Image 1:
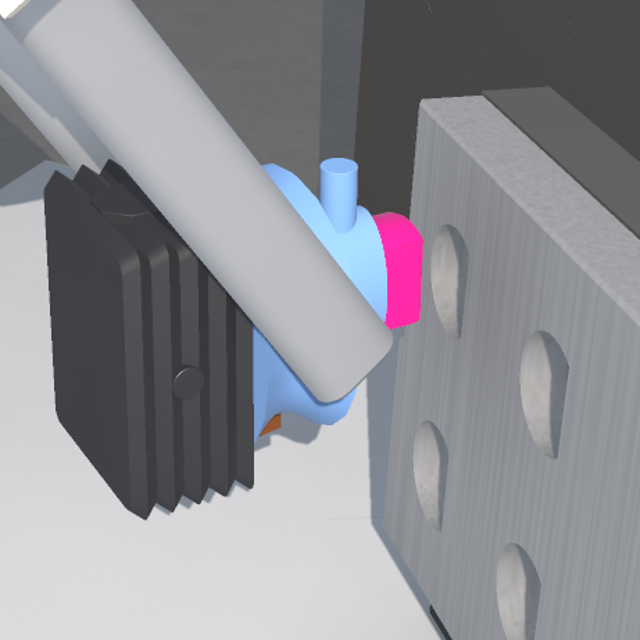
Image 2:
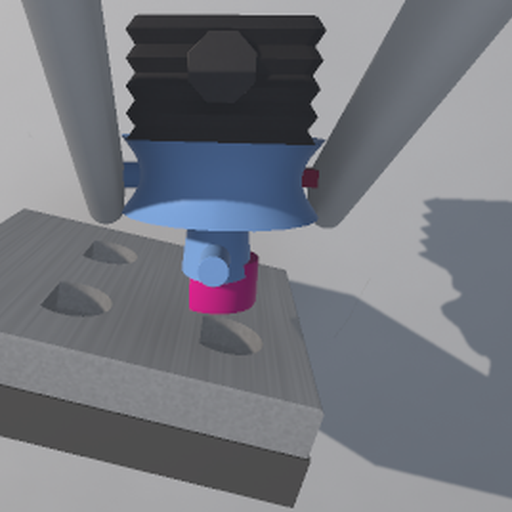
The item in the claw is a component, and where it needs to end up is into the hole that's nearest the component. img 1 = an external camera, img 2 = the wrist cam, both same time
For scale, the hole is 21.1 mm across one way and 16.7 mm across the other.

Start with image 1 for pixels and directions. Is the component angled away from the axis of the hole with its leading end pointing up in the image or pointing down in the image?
Up
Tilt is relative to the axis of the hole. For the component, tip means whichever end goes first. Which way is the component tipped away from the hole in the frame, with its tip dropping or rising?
rising
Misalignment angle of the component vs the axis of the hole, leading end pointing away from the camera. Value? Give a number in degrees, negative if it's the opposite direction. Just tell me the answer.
8
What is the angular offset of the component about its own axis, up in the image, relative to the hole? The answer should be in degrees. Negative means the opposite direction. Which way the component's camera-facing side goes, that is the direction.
-1
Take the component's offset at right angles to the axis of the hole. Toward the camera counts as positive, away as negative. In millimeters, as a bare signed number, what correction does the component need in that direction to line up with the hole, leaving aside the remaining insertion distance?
-7.6
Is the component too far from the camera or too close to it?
Too close to the camera, by 7.6 mm.
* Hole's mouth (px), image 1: (452, 281)
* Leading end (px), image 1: (405, 266)
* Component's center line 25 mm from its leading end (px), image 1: (280, 298)
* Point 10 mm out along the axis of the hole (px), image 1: (400, 286)
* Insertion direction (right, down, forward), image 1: [0.96, -0.07, 0.25]
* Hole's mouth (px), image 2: (223, 334)
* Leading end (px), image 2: (214, 300)
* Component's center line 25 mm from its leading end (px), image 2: (219, 199)
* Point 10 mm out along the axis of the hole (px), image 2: (233, 300)
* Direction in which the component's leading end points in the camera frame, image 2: [-0.02, 0.95, 0.30]
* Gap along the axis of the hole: 11.5 mm
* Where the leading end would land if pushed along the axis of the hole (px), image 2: (204, 341)
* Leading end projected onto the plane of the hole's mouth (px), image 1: (465, 261)
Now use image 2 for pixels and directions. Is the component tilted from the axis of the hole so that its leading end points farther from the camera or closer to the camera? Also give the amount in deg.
2 degrees closer
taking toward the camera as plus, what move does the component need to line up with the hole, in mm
-7.0 mm
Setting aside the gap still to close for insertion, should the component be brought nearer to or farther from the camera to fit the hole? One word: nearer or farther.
farther
